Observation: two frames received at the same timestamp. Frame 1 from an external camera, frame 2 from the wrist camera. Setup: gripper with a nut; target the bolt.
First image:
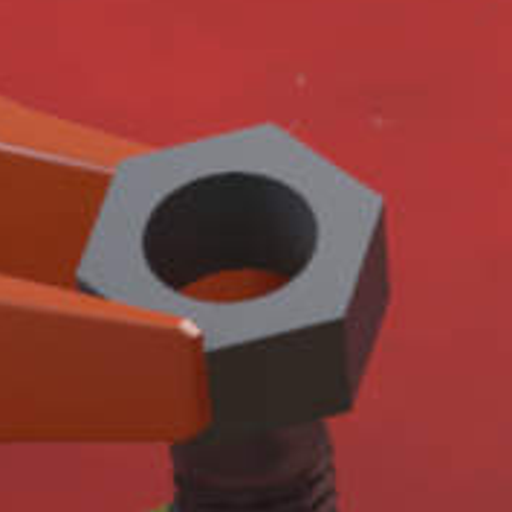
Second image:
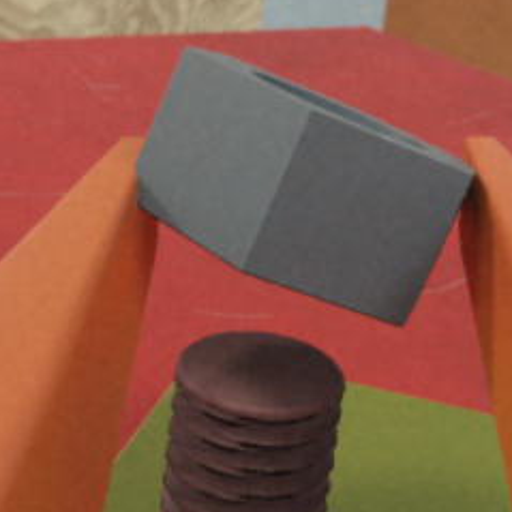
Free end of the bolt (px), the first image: [250, 437]
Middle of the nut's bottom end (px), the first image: [240, 334]
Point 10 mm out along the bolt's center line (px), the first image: [243, 364]
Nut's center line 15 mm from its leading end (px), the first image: [231, 248]
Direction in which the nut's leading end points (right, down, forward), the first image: [0.12, 0.62, 0.78]
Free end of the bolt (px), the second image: [261, 366]
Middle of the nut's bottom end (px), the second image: [276, 252]
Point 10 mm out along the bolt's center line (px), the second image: [272, 286]
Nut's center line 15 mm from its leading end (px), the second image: [331, 127]
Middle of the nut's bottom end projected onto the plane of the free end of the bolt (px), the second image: [261, 367]
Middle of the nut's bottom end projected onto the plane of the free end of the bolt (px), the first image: [249, 437]
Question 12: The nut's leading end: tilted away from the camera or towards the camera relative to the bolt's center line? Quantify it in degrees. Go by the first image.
Away, 20°
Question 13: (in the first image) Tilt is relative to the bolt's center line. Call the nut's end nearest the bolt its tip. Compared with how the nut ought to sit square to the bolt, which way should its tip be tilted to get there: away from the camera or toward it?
Toward it
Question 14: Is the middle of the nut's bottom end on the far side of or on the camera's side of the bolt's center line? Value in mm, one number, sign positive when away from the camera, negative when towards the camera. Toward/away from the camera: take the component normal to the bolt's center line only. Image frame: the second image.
0
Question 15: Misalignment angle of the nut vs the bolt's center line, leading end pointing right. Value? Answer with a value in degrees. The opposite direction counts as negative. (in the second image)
-16
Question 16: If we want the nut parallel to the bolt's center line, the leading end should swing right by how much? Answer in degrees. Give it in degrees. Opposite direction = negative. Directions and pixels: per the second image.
16
